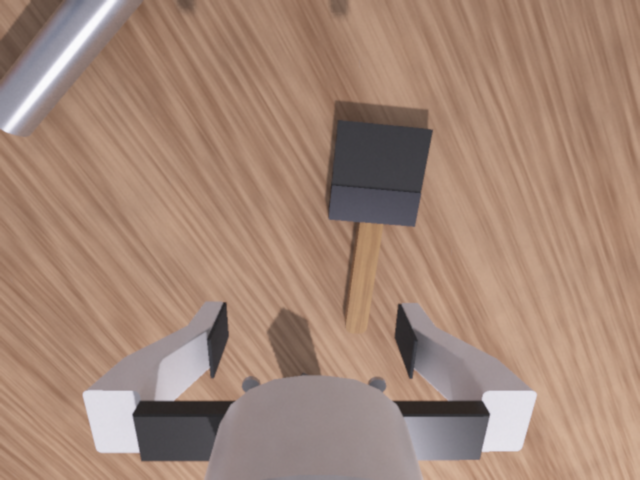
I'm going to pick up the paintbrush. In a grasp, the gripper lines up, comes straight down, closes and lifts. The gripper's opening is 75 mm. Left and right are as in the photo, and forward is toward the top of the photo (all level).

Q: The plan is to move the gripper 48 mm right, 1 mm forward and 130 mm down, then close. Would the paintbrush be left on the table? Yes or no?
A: No

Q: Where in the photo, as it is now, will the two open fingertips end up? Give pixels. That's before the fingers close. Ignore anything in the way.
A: (324, 226) and (420, 227)

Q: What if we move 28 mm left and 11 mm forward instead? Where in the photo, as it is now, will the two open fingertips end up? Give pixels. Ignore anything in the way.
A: (160, 297) and (333, 299)

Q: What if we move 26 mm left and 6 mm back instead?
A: (171, 331) and (338, 332)

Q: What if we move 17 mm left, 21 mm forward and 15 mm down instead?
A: (193, 263) and (354, 264)

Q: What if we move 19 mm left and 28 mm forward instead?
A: (175, 262) and (355, 264)
